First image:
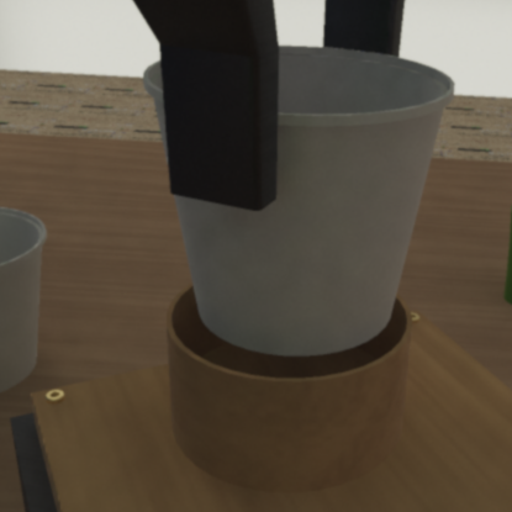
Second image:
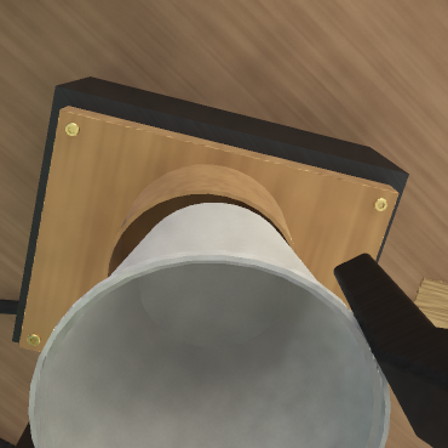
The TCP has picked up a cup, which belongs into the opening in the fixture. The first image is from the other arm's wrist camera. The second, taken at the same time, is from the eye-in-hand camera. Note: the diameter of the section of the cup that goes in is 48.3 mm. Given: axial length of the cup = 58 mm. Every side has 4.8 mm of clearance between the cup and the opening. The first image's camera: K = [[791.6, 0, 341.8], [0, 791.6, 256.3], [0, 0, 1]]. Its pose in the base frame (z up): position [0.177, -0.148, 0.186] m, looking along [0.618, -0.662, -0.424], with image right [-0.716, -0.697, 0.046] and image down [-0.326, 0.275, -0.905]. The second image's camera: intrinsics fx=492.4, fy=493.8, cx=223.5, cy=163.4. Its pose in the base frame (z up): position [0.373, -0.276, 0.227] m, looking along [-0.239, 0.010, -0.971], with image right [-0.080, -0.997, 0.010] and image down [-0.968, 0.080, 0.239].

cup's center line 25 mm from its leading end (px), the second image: (212, 324)
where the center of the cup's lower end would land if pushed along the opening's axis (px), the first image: (295, 305)
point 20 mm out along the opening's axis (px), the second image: (200, 321)
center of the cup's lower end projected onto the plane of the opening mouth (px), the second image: (214, 278)
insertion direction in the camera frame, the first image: [-0.05, 0.90, 0.42]
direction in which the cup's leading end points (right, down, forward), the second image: [-0.01, -0.24, 0.97]

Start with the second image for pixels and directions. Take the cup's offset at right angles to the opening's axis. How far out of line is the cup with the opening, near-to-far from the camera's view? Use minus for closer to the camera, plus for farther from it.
-2 mm

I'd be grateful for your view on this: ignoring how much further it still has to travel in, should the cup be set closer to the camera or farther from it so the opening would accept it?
farther
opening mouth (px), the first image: (290, 312)
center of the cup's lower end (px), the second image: (214, 278)
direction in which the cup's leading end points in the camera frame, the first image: [-0.04, 0.90, 0.43]
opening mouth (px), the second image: (202, 285)
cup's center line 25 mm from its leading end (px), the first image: (297, 212)
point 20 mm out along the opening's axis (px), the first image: (292, 238)
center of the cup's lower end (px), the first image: (295, 304)

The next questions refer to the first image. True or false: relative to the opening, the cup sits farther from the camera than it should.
True
